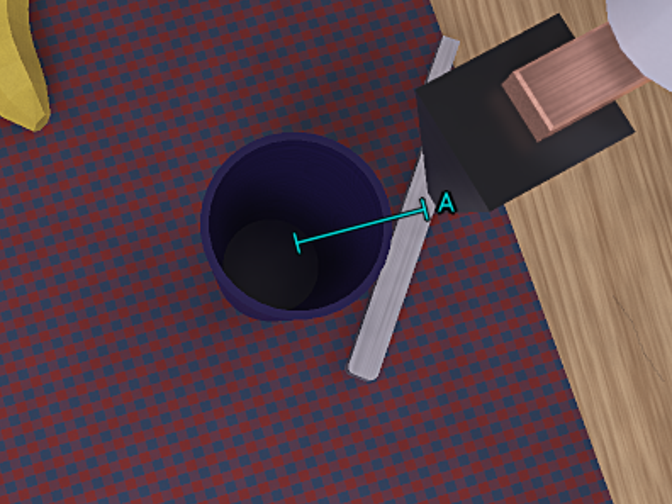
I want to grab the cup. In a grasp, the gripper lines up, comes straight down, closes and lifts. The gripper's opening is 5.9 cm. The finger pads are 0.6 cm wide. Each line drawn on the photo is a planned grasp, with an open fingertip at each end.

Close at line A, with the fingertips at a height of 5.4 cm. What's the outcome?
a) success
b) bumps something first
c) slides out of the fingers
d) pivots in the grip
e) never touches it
a
